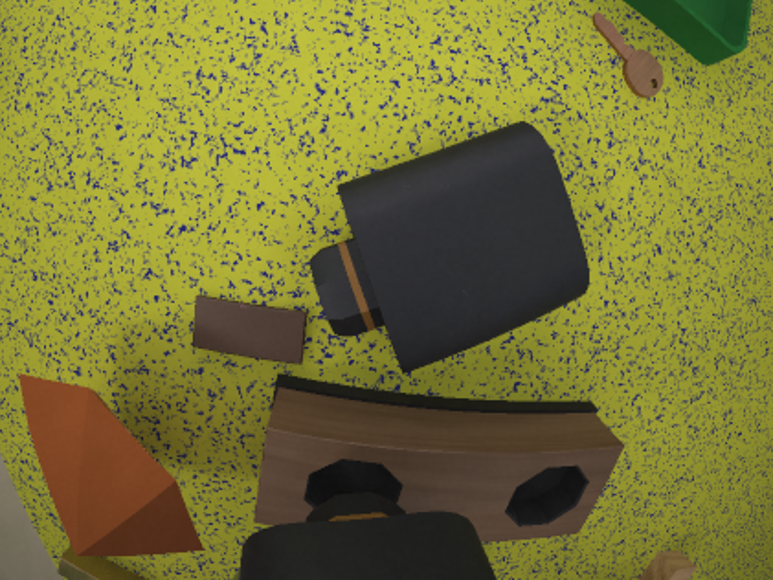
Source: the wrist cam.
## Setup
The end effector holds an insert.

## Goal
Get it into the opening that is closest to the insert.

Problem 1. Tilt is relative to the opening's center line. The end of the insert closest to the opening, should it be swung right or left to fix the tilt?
It should be swung right.
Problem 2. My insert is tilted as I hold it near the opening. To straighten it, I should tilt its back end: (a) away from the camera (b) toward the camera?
b
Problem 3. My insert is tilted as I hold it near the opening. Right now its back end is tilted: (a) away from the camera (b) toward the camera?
a
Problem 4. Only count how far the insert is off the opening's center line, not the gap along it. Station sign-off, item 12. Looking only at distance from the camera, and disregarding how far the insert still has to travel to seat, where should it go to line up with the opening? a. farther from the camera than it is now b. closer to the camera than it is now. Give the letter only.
a
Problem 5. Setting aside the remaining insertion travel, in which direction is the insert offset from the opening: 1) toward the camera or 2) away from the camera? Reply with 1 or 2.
1
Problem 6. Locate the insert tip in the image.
[354, 517]
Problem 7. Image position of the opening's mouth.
[353, 493]
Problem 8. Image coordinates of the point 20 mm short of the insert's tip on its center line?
[363, 574]
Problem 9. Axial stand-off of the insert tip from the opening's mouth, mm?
13.0 mm
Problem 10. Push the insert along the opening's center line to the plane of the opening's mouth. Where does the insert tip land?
[354, 487]
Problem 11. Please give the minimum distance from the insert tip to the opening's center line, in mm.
2.6 mm
